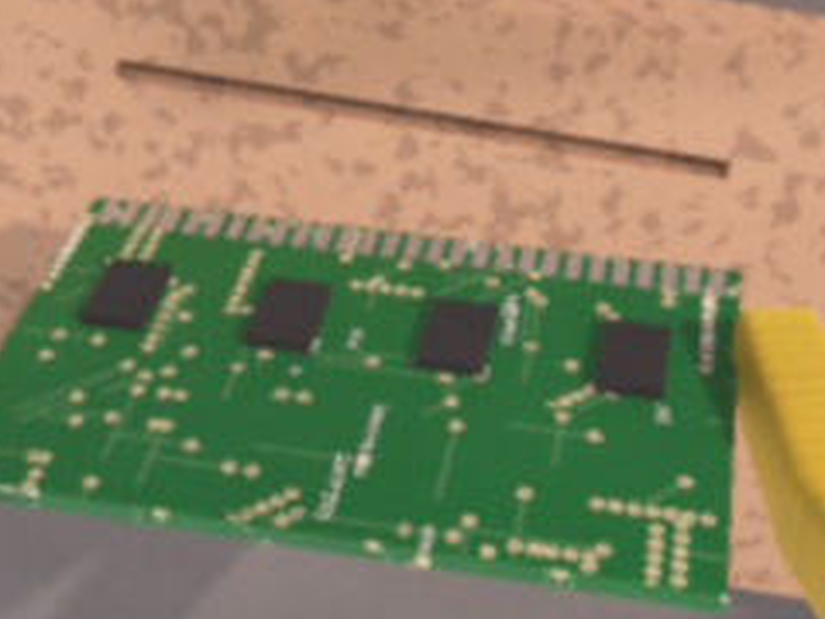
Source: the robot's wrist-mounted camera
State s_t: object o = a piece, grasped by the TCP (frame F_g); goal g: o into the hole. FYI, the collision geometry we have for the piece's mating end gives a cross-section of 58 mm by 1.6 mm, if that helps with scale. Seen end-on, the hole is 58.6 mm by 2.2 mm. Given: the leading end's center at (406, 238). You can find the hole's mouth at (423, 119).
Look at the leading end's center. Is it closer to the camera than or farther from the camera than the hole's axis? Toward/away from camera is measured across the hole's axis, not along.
Farther
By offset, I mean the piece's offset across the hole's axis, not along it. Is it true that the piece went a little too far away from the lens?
Yes
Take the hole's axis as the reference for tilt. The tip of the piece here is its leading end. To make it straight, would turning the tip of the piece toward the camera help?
Yes
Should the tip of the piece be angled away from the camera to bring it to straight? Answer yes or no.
no
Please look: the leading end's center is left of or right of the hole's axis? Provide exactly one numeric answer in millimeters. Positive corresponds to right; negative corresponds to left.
-0.9
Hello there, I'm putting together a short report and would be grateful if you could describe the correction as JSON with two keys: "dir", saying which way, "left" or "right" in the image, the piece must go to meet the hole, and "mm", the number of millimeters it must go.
{"dir": "right", "mm": 0.9}
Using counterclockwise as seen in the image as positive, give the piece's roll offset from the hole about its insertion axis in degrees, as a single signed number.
10
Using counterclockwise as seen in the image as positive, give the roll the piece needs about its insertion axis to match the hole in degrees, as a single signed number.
-10
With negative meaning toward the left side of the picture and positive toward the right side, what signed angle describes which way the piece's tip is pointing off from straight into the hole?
+9°
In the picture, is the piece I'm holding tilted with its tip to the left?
No
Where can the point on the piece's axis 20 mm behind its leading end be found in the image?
(357, 385)
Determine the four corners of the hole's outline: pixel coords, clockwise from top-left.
(121, 59), (729, 160), (723, 179), (119, 79)
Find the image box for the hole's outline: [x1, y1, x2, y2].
[119, 59, 729, 179]
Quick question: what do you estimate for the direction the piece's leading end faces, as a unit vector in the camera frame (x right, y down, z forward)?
[0.22, -0.38, 0.90]
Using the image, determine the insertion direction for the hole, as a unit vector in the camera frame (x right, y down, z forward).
[0.06, -0.42, 0.90]
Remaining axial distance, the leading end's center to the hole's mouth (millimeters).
13.6 mm
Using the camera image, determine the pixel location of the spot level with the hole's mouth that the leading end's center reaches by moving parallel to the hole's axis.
(412, 150)
